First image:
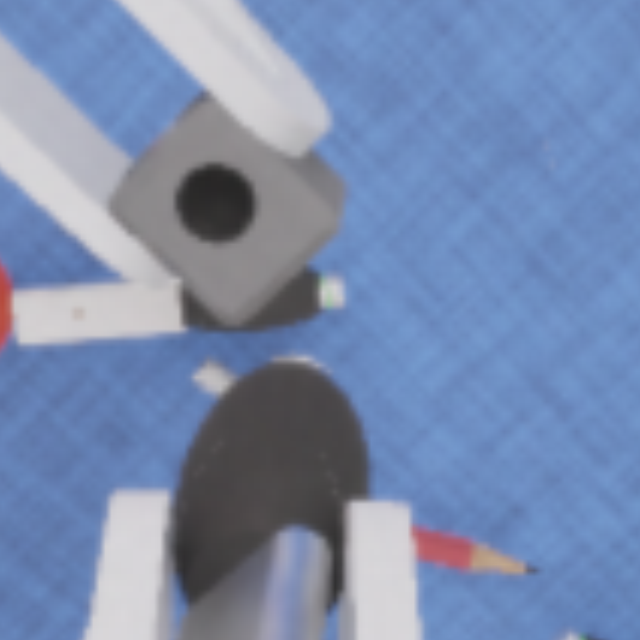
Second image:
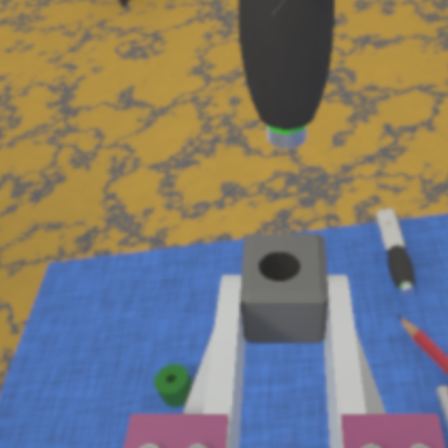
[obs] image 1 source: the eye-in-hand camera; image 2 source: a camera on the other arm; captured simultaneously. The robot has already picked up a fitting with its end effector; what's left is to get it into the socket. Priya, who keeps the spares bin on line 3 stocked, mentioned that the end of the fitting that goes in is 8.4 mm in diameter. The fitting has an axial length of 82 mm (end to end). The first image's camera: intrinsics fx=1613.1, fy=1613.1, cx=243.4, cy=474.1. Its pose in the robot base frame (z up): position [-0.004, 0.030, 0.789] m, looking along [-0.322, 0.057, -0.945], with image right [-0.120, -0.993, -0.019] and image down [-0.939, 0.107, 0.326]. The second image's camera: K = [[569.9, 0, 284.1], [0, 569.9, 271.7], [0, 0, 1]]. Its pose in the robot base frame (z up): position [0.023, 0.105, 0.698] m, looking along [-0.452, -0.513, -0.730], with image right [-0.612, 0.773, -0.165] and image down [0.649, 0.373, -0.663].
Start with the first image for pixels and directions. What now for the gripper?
Shift the fitting 14.0 mm left and 9.2 mm towards the camera. Then slide it straight in.
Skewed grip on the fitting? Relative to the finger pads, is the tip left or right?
right
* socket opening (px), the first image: [216, 204]
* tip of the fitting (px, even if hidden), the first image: [294, 391]
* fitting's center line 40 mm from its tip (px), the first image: [255, 591]
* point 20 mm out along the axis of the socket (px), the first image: [189, 263]
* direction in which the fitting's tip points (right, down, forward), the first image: [0.11, -0.45, 0.89]
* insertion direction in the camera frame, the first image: [0.12, -0.45, 0.89]
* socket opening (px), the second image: [279, 266]
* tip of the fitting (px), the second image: [287, 137]
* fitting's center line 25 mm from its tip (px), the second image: [286, 16]
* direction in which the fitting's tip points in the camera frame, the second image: [0.01, 0.70, 0.72]
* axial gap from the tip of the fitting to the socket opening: 21.5 mm
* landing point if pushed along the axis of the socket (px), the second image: [286, 215]
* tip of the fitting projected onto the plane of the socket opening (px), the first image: [310, 315]
